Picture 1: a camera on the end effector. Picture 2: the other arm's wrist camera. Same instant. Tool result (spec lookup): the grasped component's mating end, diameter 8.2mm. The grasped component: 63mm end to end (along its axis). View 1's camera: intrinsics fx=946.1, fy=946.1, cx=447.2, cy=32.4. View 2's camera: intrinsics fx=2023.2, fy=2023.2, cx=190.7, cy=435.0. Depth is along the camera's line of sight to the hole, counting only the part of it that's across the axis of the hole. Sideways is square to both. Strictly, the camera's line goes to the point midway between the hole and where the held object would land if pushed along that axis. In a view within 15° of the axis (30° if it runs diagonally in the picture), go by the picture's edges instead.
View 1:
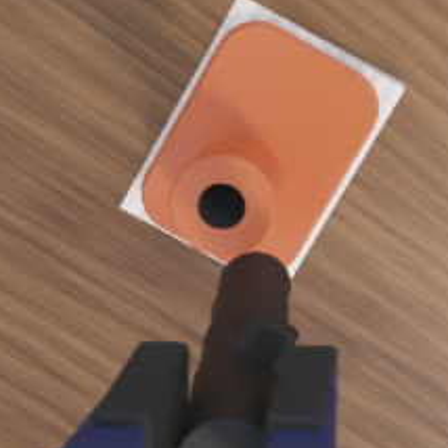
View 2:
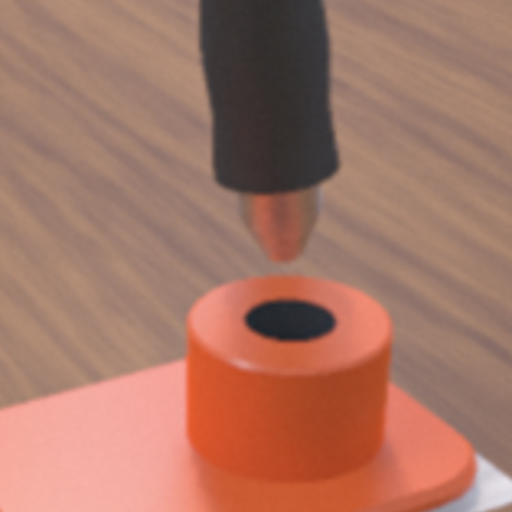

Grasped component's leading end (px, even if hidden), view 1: (258, 266)
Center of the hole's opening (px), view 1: (221, 206)
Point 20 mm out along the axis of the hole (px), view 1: (193, 248)
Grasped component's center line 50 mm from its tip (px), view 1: (235, 406)
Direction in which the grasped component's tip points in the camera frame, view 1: [-0.14, -0.12, 0.98]
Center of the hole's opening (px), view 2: (290, 320)
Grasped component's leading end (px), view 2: (284, 255)
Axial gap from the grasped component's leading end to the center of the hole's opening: 0.4 mm
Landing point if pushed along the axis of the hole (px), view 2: (284, 258)
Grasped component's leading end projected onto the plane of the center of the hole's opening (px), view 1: (258, 265)
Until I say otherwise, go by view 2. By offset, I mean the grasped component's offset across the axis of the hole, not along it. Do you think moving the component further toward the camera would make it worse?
No
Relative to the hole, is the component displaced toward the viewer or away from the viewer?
Away from the viewer
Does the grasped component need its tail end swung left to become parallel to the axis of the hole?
No
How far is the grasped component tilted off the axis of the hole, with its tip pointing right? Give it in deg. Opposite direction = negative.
7.3
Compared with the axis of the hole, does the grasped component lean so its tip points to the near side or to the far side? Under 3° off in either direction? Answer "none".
none
